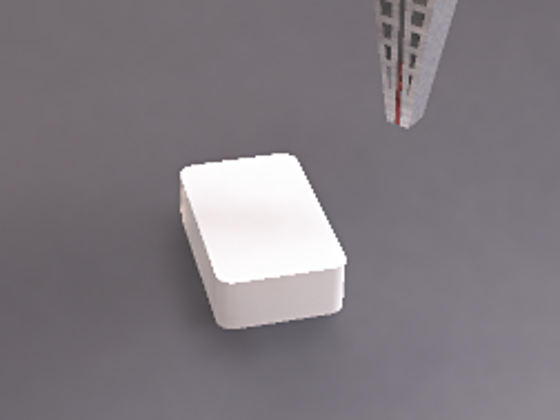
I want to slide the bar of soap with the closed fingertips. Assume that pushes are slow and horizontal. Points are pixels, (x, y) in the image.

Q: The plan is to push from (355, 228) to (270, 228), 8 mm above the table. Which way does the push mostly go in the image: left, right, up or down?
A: left

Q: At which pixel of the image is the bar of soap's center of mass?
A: (258, 236)

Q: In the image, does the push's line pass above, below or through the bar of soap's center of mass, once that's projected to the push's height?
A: Above it

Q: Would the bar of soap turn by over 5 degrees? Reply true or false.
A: true
